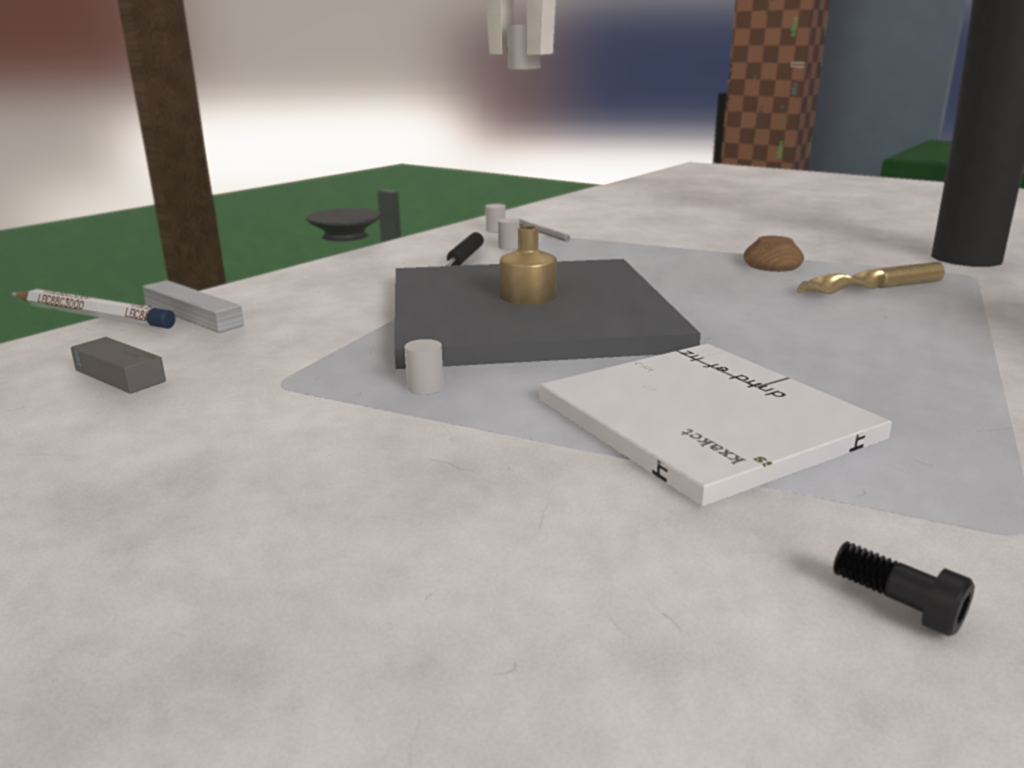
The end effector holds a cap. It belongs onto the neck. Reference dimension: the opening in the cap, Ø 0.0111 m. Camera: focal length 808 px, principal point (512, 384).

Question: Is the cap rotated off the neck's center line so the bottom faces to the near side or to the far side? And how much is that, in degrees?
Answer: 1.4° to the far side

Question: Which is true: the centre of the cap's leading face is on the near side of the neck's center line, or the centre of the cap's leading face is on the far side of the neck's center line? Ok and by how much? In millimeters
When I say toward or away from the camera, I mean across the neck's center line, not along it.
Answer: Hard to tell from this view: somewhere between 4.0 mm to the near side and 6.0 mm to the far side. A closer look or another angle would help.

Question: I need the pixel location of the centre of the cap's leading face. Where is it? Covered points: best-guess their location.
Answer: (524, 68)

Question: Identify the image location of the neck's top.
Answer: (528, 227)

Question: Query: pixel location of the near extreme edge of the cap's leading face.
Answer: (524, 69)

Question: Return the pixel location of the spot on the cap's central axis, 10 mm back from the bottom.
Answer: (523, 46)

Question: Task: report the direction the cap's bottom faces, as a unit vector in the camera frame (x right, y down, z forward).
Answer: [0.02, 0.91, 0.41]

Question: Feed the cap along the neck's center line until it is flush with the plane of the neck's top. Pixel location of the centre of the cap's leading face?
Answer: (524, 228)

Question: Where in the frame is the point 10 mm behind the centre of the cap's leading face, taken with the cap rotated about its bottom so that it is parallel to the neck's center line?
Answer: (524, 46)
